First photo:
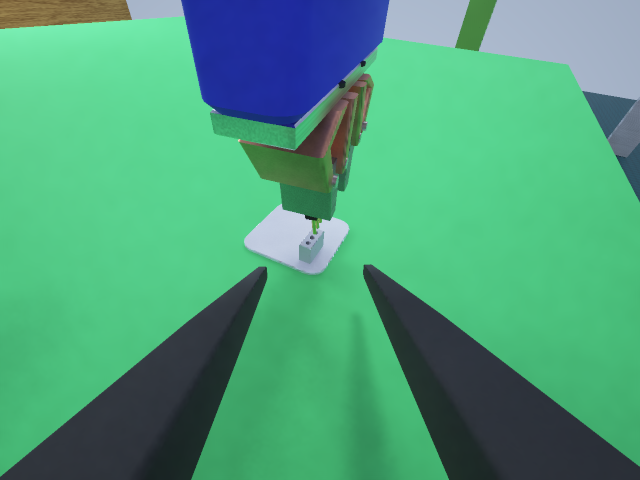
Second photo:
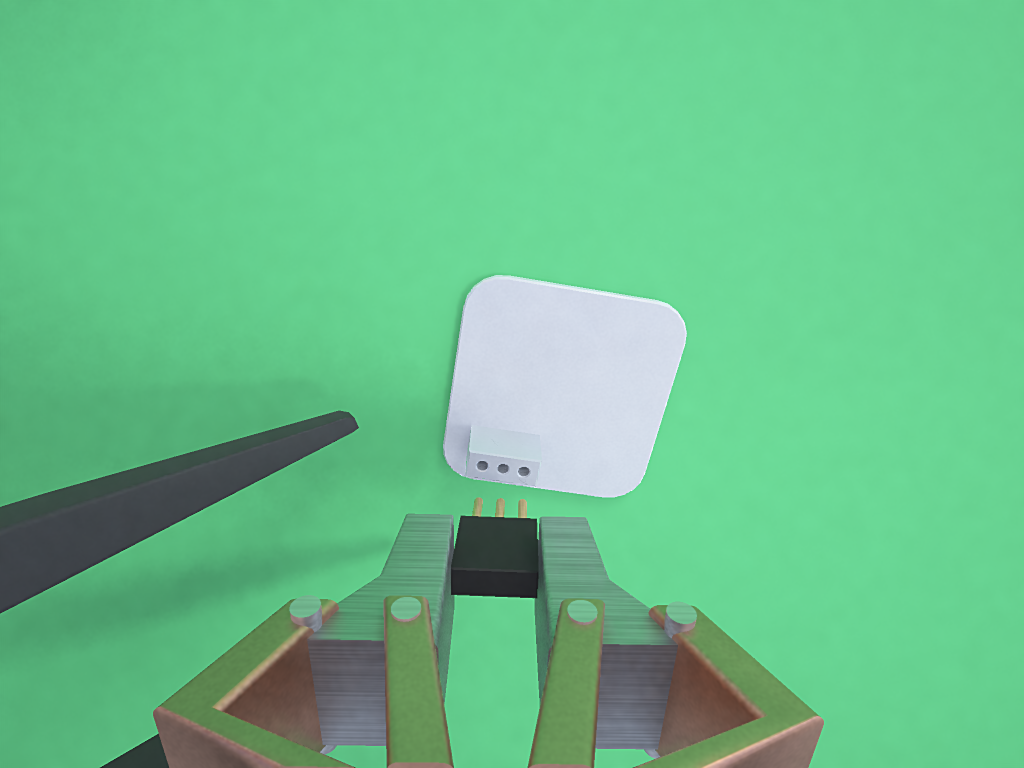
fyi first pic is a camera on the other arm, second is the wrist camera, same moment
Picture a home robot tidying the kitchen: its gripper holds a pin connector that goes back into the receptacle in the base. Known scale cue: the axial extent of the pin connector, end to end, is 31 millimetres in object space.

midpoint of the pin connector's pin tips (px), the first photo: [317, 227]
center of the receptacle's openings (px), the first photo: [312, 237]
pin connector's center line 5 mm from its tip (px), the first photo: [316, 220]
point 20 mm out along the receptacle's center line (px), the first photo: [313, 210]
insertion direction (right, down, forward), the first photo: [-0.06, 0.73, 0.68]
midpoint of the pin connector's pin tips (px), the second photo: [500, 502]
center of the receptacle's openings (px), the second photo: [503, 469]
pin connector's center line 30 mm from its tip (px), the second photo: [494, 581]
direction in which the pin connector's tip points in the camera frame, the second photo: [0.02, -0.32, 0.95]
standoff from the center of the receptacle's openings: 9.0 mm
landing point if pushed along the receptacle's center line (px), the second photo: [500, 480]
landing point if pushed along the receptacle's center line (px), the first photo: [316, 239]

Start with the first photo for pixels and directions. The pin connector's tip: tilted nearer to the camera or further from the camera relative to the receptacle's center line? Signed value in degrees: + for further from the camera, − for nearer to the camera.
0

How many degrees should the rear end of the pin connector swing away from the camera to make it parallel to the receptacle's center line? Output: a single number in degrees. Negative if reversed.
0

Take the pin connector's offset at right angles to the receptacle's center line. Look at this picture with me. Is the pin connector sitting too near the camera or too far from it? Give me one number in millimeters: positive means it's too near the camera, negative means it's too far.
+1.3 mm

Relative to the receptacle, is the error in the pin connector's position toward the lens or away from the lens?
Toward the lens

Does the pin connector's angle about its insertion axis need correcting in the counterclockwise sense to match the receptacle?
No.

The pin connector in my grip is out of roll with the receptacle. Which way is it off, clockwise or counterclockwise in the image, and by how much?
Counterclockwise, by 8°.

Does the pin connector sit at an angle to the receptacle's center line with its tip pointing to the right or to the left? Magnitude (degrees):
right, 7°

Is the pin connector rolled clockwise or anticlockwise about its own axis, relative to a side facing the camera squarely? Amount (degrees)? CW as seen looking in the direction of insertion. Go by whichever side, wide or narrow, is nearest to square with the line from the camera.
clockwise, 22°

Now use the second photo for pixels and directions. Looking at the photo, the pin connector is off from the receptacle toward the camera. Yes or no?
No

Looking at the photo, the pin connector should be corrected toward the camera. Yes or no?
Yes

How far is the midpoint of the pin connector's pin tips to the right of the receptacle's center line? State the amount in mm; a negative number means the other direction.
-0.5
